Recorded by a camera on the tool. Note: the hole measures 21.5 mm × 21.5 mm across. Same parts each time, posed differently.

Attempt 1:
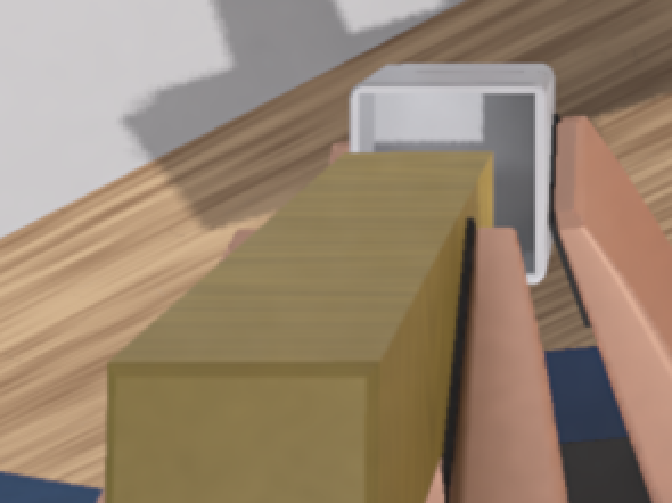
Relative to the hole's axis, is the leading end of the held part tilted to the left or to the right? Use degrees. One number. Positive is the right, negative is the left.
0

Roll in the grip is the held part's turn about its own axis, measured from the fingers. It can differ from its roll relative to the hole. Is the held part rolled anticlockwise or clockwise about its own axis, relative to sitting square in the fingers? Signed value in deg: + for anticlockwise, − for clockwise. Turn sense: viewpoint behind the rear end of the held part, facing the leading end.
0

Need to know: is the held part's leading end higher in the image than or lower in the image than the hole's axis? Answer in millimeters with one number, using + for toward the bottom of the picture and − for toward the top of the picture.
0.0

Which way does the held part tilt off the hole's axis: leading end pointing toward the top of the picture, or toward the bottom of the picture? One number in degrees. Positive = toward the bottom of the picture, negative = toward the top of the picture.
0

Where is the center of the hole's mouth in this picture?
[447, 183]

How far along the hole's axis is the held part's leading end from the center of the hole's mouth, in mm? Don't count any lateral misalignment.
Can't tell exactly from nearly end-on: probably 18 to 39 mm. A look from the side would help.

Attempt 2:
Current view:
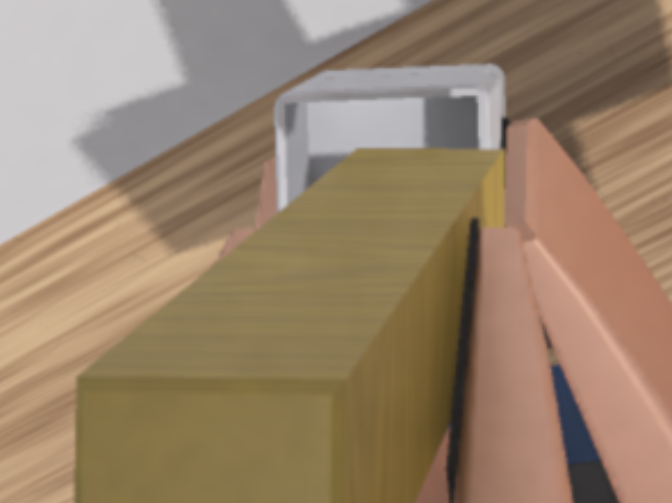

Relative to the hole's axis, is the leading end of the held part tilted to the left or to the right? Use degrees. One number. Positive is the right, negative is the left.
+2

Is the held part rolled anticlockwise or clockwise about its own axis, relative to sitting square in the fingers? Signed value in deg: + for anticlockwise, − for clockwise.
0

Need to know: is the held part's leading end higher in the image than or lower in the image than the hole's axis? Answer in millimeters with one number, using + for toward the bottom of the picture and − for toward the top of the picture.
+0.9

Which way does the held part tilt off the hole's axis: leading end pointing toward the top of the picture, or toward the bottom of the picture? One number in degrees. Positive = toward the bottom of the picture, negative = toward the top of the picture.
-1

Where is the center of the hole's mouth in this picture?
[383, 197]

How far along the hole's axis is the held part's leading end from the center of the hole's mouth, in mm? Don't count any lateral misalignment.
Can't tell exactly from nearly end-on: probably 1 to 21 mm. A look from the side would help.

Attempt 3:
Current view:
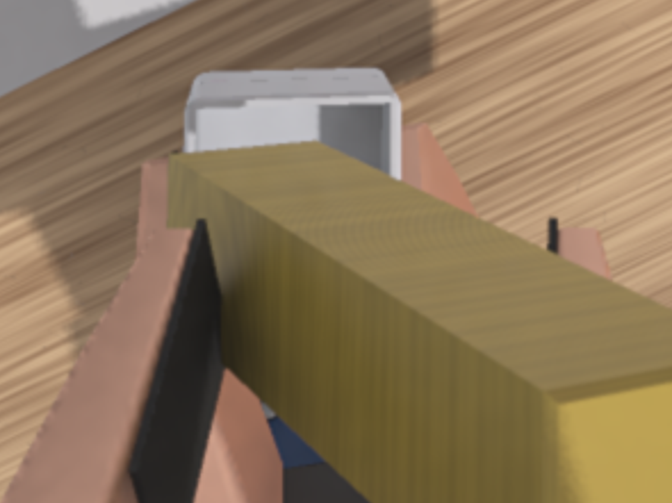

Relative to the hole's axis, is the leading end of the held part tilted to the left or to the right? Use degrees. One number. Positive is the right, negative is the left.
-19

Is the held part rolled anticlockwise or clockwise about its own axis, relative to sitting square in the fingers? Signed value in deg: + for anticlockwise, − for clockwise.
-1

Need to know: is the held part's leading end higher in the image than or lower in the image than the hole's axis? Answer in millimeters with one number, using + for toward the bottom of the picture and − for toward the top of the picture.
-1.0

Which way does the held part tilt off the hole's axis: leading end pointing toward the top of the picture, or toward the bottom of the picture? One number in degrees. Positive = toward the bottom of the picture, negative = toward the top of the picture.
-2

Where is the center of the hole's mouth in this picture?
[293, 203]

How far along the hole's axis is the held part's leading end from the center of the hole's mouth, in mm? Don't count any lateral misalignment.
Can't tell exactly from nearly end-on: probably 5 to 26 mm. A look from the side would help.

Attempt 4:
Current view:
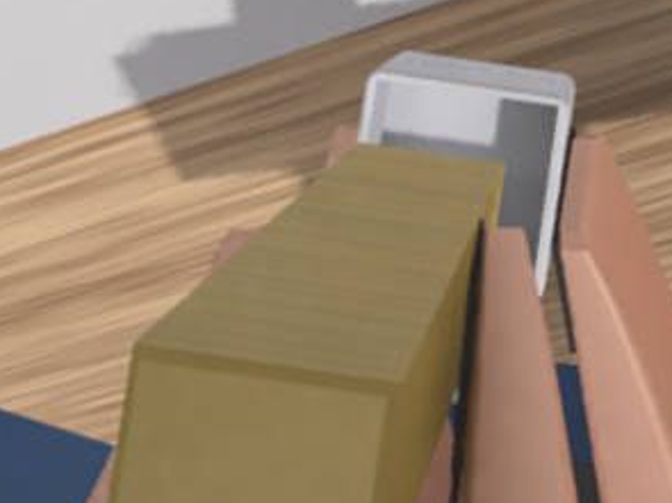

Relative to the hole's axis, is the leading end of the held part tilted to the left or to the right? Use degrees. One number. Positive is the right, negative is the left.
0

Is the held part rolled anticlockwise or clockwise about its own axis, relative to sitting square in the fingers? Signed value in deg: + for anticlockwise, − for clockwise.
-8

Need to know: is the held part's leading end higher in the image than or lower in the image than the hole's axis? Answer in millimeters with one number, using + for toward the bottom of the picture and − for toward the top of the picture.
+1.1

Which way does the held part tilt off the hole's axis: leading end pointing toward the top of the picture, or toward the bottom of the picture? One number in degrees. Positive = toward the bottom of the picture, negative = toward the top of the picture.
0

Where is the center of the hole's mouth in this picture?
[453, 185]

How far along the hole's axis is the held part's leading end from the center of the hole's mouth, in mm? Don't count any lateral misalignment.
Can't tell exactly from nearly end-on: probably 10 to 30 mm. A look from the side would help.

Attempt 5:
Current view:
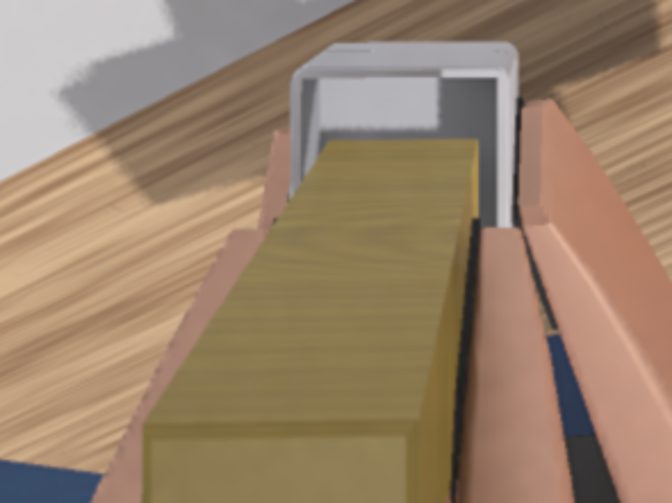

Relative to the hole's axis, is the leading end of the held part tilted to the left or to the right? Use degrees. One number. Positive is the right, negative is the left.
-1

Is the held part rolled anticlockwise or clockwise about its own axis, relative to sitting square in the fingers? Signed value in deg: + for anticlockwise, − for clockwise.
0

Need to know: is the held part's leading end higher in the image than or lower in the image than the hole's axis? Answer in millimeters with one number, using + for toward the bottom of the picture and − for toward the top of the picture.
+2.4

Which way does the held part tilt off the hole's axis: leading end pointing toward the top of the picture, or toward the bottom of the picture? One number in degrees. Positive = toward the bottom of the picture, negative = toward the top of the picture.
-2

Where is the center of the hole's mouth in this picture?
[399, 177]

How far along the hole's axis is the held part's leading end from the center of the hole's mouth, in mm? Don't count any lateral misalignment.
Can't tell exactly from nearly end-on: probably 0 to 18 mm. A look from the side would help.

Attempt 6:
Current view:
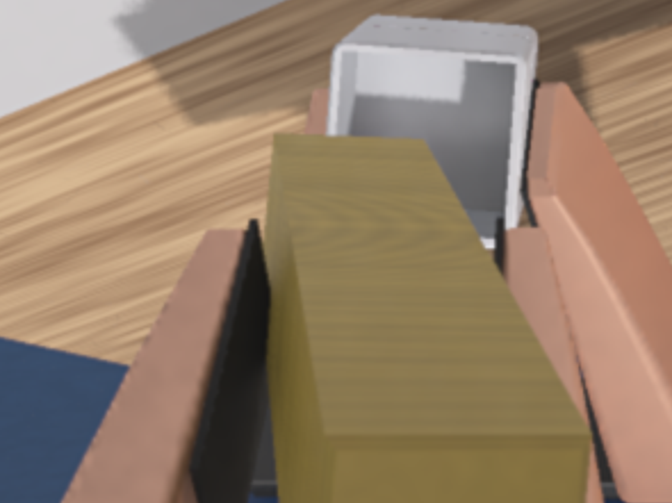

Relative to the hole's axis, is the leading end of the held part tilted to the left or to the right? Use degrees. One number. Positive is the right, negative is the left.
-15

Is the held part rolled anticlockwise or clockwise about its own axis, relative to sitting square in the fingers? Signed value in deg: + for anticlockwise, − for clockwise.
-6

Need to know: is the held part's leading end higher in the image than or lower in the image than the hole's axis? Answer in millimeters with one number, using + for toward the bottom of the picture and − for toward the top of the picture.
+0.5

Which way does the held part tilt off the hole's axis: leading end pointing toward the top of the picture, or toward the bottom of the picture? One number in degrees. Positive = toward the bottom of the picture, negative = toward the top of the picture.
-1

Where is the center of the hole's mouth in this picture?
[422, 145]

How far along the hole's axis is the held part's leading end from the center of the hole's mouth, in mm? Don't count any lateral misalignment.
Can't tell exactly from nearly end-on: probably 20 to 42 mm. A look from the side would help.

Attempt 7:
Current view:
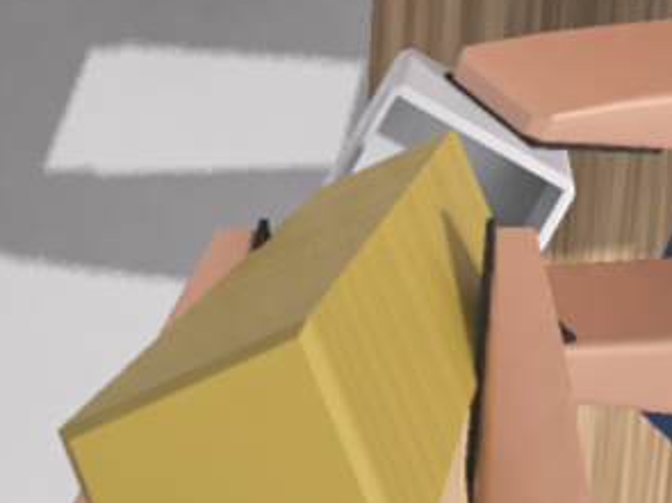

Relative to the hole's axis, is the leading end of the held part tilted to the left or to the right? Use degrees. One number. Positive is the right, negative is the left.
+5

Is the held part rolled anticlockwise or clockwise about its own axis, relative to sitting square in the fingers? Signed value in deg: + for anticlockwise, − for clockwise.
+24

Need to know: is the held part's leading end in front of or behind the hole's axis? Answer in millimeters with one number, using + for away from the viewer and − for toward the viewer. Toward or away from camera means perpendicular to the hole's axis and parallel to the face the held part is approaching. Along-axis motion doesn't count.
-2.4

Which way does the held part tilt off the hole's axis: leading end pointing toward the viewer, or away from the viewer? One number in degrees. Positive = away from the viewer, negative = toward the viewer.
+4

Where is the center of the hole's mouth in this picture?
[431, 227]

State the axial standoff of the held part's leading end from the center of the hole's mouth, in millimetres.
9.0

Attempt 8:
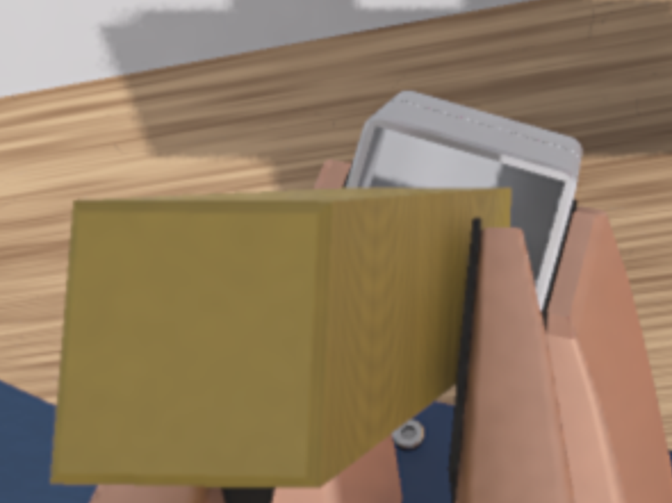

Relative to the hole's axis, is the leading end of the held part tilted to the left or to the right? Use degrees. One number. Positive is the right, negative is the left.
+4

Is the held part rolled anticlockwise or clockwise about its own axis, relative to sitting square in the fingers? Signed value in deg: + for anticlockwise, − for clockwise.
0

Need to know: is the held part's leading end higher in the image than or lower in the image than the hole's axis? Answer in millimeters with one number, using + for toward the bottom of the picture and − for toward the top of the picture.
+0.3

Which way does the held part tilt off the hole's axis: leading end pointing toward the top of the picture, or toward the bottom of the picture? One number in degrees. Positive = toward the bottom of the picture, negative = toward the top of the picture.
+9

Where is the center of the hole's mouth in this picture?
[442, 251]

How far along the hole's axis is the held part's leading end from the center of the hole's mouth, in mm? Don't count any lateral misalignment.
Can't tell exactly from nearly end-on: probably 0 to 16 mm. A look from the side would help.
